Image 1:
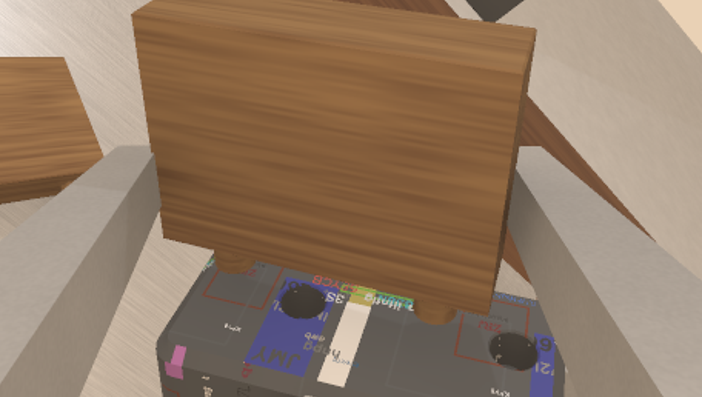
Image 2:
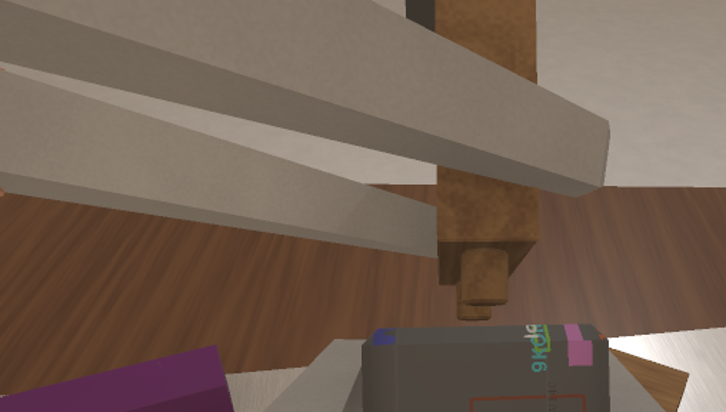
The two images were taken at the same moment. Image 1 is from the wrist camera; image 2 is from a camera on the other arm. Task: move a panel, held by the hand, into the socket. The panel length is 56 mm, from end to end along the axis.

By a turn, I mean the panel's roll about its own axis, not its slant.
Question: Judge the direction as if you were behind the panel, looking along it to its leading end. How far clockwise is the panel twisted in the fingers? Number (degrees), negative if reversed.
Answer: 20
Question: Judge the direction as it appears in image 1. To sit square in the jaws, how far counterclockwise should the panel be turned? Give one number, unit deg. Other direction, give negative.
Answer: 20
